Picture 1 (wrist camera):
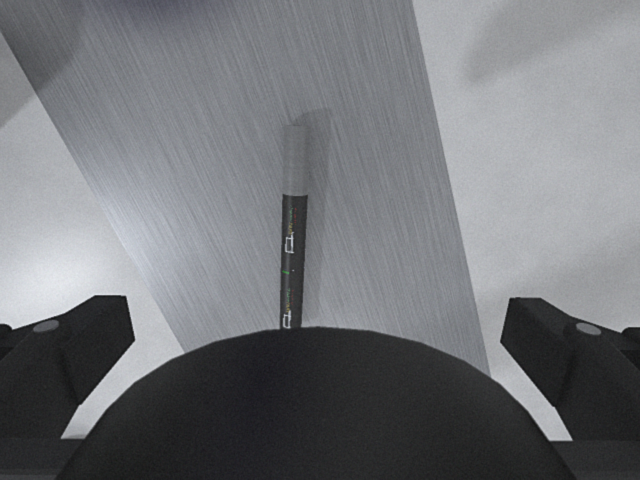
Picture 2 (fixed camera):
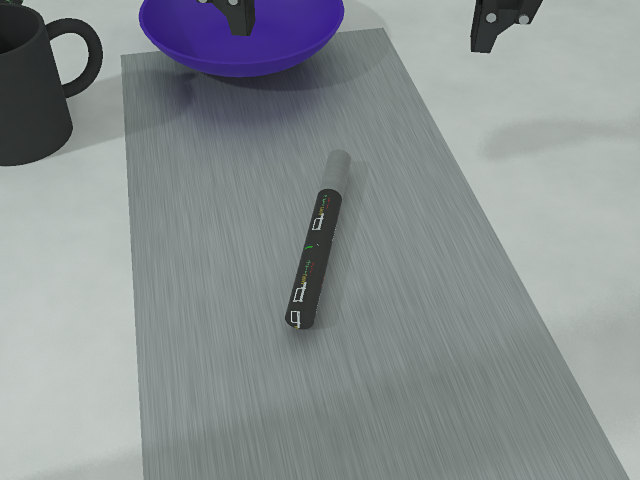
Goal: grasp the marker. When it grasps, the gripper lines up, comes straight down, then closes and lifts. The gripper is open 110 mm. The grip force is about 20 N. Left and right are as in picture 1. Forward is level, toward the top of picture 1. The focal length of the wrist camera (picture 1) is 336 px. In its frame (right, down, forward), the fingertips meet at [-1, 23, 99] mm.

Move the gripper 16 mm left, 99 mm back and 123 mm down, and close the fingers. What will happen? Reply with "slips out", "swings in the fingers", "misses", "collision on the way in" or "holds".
misses
